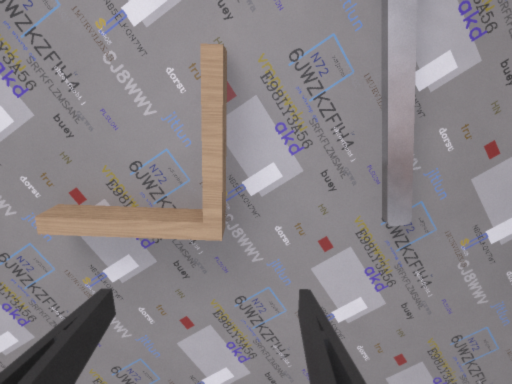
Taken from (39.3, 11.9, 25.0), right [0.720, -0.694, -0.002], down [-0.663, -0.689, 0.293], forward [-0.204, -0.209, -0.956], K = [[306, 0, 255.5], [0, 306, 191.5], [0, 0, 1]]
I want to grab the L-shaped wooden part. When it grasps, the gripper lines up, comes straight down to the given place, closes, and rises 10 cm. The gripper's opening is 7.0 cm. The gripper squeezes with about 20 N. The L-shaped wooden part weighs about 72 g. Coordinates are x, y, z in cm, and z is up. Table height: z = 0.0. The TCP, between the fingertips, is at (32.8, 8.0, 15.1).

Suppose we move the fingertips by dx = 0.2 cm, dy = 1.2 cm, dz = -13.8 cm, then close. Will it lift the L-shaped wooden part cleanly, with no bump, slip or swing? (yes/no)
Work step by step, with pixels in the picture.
Open fingertips: (180, 181) and (267, 181)
Their height above the table: 1.4 cm
Way in: clear.
The fingers overlap it by 1.6 cm from their tips.
Width at the pads: 1.4 cm
Once gripped, the pads press on it head-on.
Weight: about 72 g
Center of mass: (171, 184), 3.4 cm horizontally from the middle of where it's gripped
The pads can hold that.
Answer: yes
